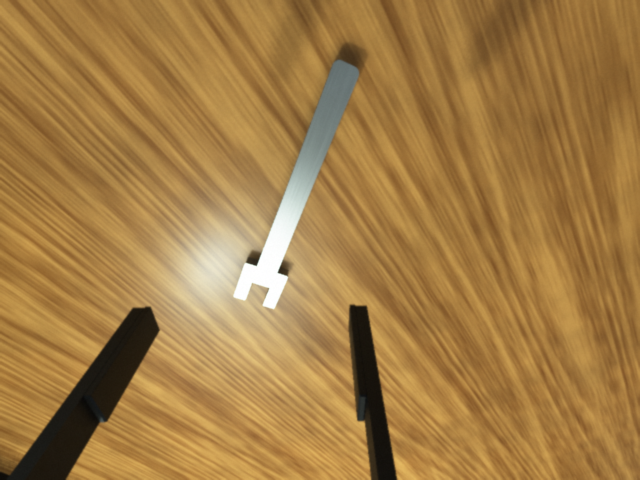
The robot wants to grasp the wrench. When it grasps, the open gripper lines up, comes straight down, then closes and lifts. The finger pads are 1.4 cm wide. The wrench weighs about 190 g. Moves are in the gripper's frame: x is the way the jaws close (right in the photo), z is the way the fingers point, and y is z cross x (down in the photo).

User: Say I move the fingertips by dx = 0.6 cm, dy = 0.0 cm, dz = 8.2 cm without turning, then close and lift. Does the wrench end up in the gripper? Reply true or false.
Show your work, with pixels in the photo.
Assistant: Open fingertips: (223, 223) and (349, 221)
Their height above the table: 1.5 cm
Way in: clear.
Between the pads: nothing. They close 0.6 cm short of it.
Answer: false
